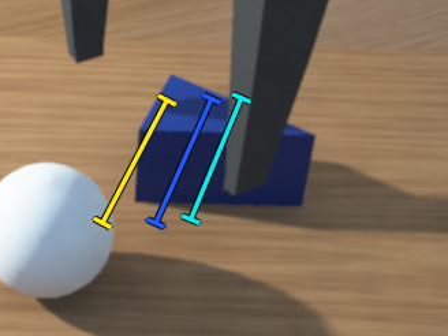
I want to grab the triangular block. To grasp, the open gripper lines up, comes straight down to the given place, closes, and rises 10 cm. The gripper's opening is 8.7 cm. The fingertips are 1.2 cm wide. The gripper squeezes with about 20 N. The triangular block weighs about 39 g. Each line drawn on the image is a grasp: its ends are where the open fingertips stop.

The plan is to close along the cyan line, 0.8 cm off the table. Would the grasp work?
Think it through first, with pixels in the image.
Open fingertips: (190, 219) and (241, 98)
Way in: clear.
The fingers overlap it by 2.6 cm from their tips.
Width at the pads: 2.9 cm
Once gripped, the pads press on it about 20° from head-on.
Weight: about 39 g
Center of mass: (203, 148), 0.4 cm horizontally from the middle of where it's gripped
The pads can hold that.
Answer: Yes.
